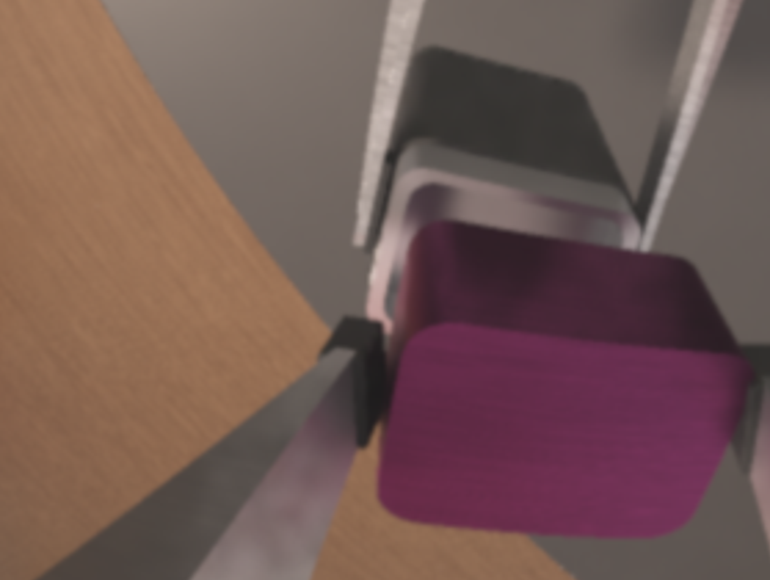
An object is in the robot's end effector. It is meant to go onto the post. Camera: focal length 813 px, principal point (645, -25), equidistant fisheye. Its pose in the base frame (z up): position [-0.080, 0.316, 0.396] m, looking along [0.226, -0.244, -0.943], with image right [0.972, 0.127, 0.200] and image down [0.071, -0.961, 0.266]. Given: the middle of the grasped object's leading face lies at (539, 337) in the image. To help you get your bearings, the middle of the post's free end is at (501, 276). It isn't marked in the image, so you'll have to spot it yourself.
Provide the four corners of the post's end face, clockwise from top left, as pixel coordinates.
(400, 161), (648, 216), (590, 368), (362, 327)
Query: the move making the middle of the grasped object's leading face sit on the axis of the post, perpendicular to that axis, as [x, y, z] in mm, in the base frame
[-6.1, -0.7, 0.1]
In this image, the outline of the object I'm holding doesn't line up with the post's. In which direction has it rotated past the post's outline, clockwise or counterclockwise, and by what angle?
Counterclockwise, 2°.
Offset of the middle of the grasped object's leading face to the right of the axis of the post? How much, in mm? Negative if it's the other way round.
6.1
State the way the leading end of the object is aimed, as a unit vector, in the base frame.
[-0.02, -0.06, -1.00]
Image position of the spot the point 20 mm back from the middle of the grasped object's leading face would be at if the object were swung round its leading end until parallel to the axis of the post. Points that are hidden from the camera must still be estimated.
(552, 399)
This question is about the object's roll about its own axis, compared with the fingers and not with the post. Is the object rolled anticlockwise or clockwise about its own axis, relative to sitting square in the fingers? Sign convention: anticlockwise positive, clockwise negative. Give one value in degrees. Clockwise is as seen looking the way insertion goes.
-12
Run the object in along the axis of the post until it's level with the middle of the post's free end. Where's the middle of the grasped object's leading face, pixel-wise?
(528, 274)
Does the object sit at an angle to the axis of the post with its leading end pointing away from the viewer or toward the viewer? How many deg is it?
0 deg
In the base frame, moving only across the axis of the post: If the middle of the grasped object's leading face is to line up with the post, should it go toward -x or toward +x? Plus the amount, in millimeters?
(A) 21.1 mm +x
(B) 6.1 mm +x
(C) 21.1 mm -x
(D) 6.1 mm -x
D
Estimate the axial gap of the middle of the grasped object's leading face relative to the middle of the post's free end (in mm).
24.8
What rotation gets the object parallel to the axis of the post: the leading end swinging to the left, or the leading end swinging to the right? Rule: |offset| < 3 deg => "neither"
neither
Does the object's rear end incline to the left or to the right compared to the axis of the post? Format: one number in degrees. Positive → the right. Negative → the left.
0
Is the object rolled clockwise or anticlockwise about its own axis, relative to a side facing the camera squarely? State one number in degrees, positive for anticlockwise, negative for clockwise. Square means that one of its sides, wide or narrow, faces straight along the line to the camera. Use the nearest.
-22
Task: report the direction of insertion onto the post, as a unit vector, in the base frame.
[-0.01, -0.06, -1.00]
